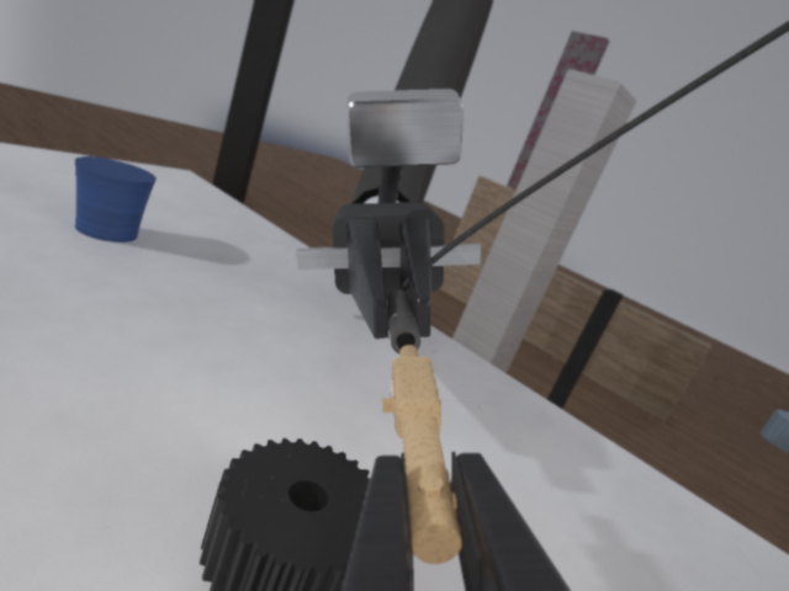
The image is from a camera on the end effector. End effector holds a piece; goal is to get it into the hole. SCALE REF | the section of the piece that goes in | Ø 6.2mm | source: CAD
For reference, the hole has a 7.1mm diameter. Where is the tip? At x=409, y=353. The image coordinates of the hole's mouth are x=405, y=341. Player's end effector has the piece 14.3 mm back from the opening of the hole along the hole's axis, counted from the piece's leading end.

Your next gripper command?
Move the piece 1.8 mm farther from the camera. Then push it straight in.
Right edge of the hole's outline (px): x=415, y=340
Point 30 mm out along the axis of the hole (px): x=413, y=379
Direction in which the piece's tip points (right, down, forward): [-0.03, -0.30, 0.95]
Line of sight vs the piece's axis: 24°
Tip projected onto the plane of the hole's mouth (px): x=405, y=337
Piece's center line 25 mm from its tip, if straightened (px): x=416, y=388
